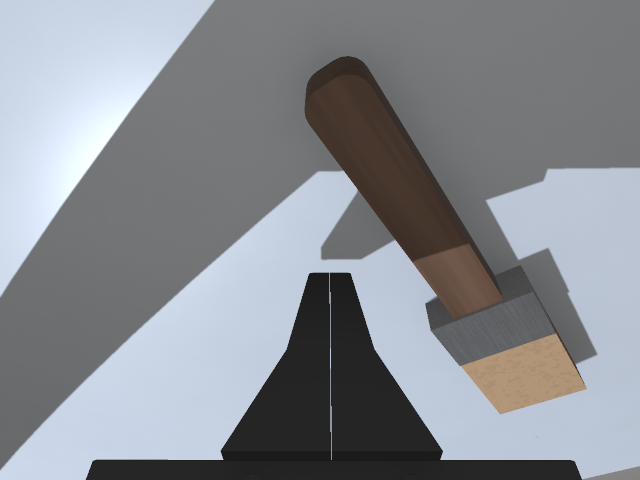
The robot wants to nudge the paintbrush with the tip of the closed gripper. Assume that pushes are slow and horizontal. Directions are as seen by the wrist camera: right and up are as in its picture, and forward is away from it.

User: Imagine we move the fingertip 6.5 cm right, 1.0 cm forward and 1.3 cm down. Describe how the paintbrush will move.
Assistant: It slides along with almost no turn.

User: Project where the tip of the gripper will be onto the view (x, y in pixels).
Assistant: (507, 310)
